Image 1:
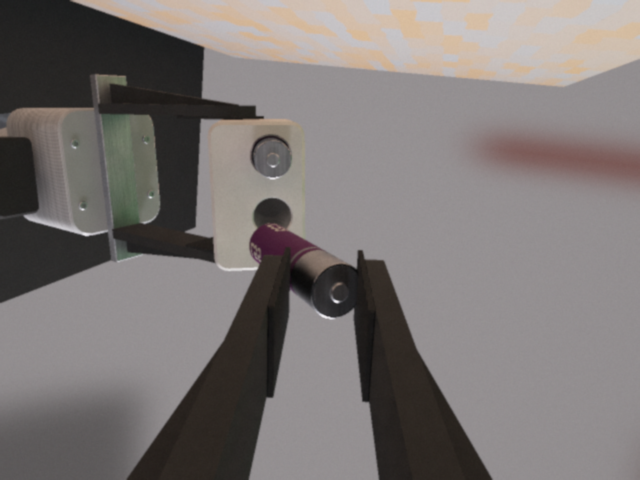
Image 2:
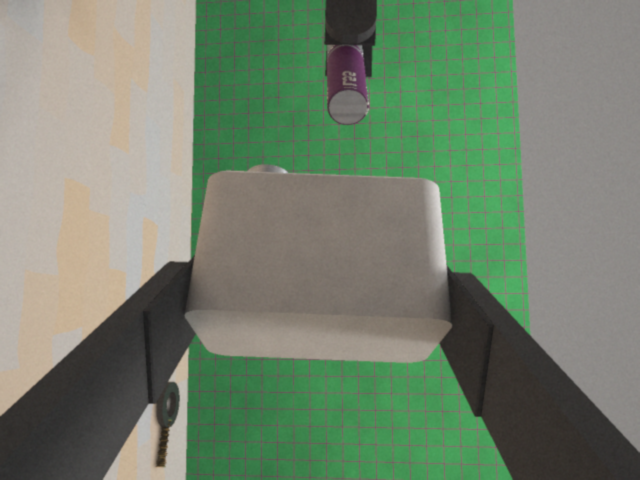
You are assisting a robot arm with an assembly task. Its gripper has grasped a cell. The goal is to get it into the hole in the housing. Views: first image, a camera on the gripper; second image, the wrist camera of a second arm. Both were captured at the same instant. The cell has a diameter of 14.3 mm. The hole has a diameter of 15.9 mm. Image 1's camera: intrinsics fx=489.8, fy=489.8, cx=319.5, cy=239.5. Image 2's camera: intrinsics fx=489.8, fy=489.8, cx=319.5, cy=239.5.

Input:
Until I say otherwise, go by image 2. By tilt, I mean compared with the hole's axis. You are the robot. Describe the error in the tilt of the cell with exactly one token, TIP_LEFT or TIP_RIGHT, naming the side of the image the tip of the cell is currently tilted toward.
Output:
TIP_RIGHT

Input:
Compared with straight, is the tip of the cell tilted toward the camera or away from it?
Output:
The tip is tilted 17° toward the camera.

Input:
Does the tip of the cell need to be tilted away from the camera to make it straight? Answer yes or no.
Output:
yes

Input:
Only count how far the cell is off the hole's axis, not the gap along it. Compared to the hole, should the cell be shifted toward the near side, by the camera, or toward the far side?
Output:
Toward the far side, 3.1 mm.

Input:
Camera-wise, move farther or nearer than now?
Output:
Farther
